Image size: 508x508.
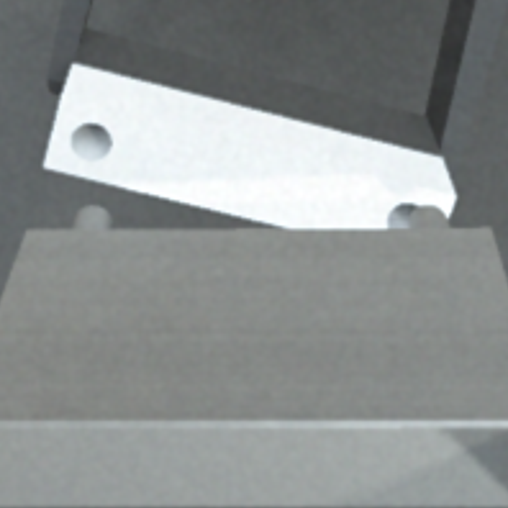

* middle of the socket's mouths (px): [251, 181]
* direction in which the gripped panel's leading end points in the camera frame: [0.02, -0.33, 0.94]
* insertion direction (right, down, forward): [-0.01, -0.30, 0.95]
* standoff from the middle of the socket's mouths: 4 mm
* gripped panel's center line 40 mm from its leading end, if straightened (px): [269, 451]
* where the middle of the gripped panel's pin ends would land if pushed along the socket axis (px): [259, 204]
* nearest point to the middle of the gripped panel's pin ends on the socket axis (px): [251, 196]
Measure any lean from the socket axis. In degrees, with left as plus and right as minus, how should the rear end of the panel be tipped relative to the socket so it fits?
-2.1°
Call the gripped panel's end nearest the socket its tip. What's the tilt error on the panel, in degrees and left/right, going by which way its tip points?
2.1° right
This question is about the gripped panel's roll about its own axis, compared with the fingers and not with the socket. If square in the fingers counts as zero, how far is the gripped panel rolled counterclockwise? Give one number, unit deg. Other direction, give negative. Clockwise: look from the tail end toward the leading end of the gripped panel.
0.0
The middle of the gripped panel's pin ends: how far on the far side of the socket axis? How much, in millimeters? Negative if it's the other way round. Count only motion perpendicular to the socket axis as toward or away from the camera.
3
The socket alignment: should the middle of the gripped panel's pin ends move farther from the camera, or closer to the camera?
closer
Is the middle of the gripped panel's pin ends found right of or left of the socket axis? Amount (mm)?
right, 1 mm
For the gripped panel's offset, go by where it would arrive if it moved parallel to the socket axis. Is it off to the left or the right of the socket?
right
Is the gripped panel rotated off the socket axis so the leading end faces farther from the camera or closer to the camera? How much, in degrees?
closer, 1.7 degrees
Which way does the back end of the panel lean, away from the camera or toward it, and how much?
Away from the camera, 1.7 degrees.
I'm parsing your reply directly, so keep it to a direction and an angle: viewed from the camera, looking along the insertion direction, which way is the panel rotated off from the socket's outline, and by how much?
counterclockwise 16.8°
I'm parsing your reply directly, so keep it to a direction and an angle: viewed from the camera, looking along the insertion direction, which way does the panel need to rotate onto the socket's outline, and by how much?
clockwise 16.8°
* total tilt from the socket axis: 2.7 degrees
